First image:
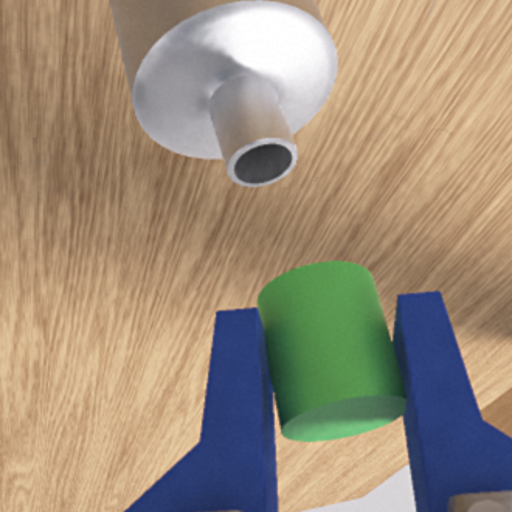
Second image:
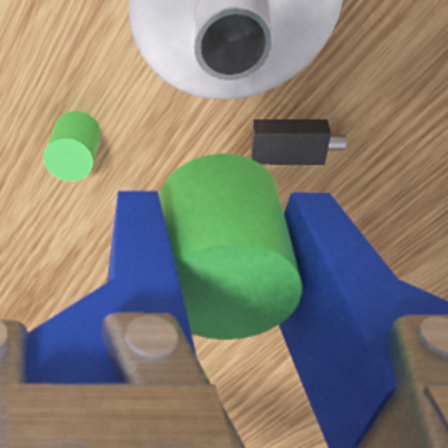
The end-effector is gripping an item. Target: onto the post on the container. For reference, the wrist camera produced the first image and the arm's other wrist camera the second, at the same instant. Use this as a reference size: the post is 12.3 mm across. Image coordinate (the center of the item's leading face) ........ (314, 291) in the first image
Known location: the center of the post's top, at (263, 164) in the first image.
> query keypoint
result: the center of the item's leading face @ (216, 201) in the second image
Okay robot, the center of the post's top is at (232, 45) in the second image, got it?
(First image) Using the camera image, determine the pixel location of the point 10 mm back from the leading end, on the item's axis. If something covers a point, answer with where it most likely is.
(331, 359)
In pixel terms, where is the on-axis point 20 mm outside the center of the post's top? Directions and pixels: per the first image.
(296, 263)
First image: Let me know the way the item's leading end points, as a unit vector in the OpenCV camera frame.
[-0.18, -0.85, 0.50]
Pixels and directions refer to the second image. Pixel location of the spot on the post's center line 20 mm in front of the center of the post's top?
(234, 104)
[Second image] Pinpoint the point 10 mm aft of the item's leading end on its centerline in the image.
(222, 249)
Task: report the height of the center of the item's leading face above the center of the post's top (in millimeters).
30.0 mm
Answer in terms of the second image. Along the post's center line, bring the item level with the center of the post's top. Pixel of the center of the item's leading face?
(218, 98)
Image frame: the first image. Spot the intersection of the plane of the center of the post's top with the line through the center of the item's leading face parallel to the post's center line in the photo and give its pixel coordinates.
(258, 126)
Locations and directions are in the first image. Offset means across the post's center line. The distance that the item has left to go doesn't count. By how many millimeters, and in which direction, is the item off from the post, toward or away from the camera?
9.5 mm toward the camera
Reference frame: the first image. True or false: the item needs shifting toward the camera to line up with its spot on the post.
False
